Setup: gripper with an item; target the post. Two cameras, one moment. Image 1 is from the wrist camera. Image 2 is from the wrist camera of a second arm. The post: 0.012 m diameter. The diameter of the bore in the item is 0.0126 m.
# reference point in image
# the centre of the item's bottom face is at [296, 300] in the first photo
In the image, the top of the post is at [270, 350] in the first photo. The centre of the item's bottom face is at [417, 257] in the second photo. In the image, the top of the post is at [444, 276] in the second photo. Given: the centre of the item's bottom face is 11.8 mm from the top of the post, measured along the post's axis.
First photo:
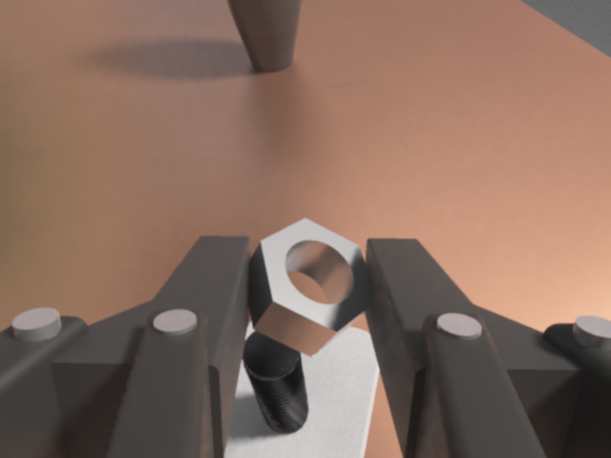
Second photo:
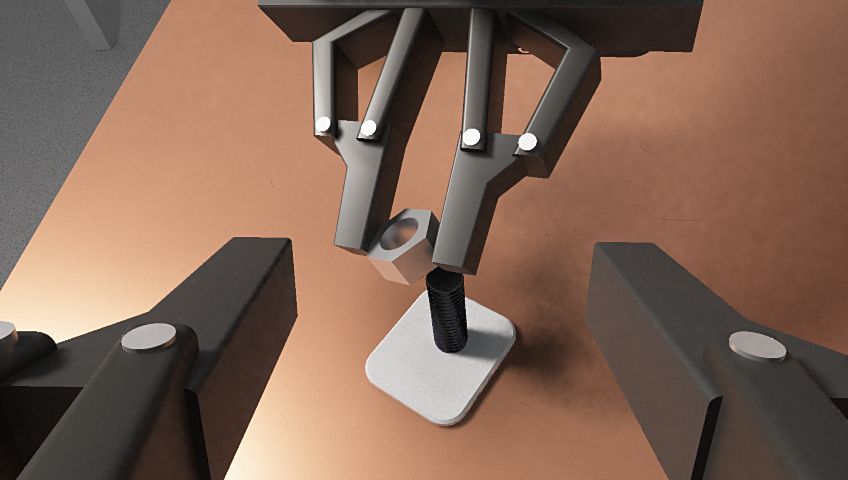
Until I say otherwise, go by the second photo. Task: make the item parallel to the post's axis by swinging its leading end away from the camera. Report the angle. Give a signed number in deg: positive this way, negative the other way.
12

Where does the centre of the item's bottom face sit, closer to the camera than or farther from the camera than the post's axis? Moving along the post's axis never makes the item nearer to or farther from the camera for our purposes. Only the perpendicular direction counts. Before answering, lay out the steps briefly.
The second photo: leading end at [417, 257], post at [444, 276]
The first photo: leading end at [296, 300], post at [270, 350]
Let g be the gap along the axis, d the offset away from the second photo's camera, and s the offset to the right in the second photo
s ≈ -7.3 mm
In the second photo it looks 6.1 mm out along the axis: 0.62 g + 0.79 d + 0.03 s = 6.1
In the first photo it looks 7.4 mm out along the axis: 0.43 g - 0.89 d - 0.16 s = 7.4
Solving: g = 11.8 mm, d = -1.3 mm
Answer: closer

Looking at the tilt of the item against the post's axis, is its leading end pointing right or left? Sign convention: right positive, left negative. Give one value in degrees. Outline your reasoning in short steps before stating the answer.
Leading end at [417, 257]
10 mm back along its center line: [399, 234]
If it were straight, that would be at [413, 234]
The difference has a component of 14.5 px left
At about 3.61 px/mm, that's 14.5 / 3.61 = 4.0 mm
Its top leans asin(4.0 / 10) = 24° that way, so its leading end points right
Answer: 24

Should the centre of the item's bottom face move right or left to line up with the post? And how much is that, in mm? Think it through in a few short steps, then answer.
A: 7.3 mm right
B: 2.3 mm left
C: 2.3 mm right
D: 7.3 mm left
Leading end at [417, 257], post at [444, 276]
Gap along the axis ≈ 11.8 mm
Pushed straight on, it lands at [421, 282]
Its miss has a component of 23.9 px left
Scale that way ≈ 3.28 px/mm
Offset = 23.9 / 3.28 = 7.3 mm
Answer: A

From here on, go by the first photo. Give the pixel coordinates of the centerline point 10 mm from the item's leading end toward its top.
[319, 271]

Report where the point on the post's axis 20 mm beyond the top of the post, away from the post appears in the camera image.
[256, 298]

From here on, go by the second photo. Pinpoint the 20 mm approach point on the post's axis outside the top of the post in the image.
[439, 232]

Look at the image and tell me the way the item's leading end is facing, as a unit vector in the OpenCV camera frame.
[0.50, 0.68, 0.54]

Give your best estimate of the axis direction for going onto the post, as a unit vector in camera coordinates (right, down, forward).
[0.09, 0.66, 0.74]

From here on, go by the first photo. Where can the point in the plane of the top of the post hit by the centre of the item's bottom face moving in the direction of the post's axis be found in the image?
[300, 330]

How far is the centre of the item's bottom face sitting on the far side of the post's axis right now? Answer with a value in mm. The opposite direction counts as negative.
3.1

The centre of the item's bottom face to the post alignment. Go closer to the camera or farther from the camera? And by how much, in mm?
closer, 3.1 mm

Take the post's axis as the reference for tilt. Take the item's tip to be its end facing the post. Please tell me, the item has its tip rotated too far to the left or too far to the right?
Too far to the left.

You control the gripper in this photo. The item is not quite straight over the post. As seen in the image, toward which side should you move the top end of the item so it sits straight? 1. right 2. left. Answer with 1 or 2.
2
